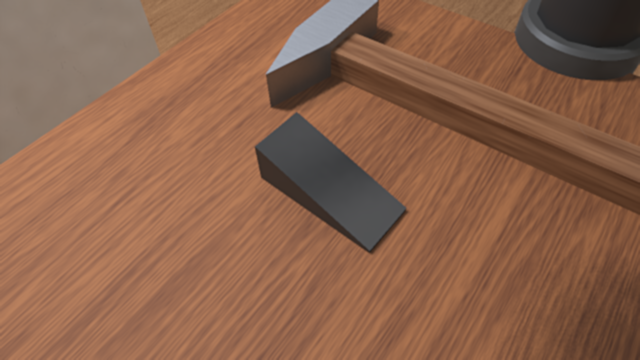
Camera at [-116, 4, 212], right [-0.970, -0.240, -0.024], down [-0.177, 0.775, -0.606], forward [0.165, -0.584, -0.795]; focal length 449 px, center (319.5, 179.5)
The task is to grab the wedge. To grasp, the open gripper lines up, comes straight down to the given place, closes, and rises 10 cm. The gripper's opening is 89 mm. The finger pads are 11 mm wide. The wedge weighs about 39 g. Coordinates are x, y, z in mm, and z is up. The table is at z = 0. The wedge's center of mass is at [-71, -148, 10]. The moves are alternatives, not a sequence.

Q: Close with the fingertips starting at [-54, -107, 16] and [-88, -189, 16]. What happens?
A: It's held firmly, and lifts cleanly.

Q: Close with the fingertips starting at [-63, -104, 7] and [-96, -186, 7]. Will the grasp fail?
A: No.

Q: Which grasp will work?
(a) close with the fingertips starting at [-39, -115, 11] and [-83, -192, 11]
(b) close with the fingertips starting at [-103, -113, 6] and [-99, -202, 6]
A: (a)

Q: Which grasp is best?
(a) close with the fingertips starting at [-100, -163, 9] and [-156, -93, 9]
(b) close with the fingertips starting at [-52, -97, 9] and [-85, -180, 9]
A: (b)

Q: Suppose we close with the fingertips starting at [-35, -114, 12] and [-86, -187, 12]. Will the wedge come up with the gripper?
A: Yes.
